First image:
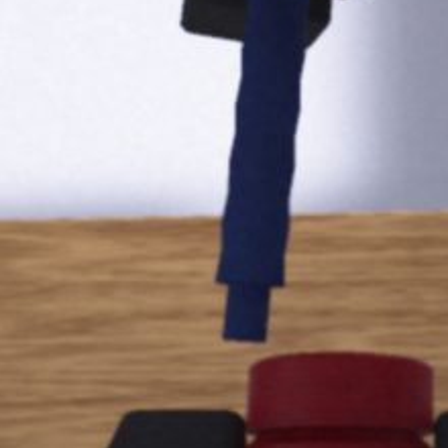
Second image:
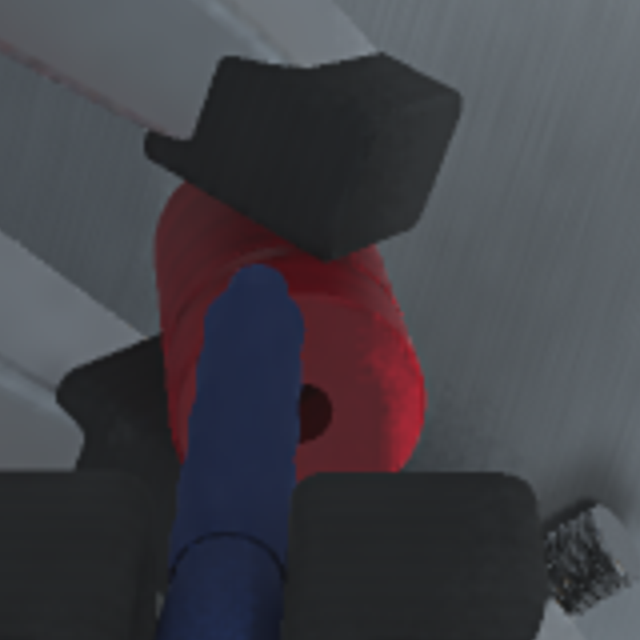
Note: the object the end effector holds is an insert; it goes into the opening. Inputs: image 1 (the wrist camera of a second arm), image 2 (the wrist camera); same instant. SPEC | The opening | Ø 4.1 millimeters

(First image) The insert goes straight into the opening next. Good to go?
No. Swing the insert's back end 2° to the left and 8° away from the viewer, pivoting on its tip. Shift the insert 8.1 mm to the right and 4.5 mm away from the viewer. Then slide it straight in.
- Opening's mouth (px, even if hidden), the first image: (341, 365)
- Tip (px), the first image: (244, 341)
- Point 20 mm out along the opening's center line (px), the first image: (347, 146)
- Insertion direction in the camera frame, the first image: [0.00, 0.92, -0.40]
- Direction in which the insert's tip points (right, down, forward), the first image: [-0.06, 0.96, -0.27]
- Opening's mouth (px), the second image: (299, 413)
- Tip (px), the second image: (258, 290)
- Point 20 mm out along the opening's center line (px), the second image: (347, 624)
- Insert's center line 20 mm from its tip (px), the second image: (237, 489)
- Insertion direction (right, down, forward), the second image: [-0.13, -0.26, 0.96]
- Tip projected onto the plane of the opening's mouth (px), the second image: (256, 281)
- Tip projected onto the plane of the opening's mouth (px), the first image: (243, 355)
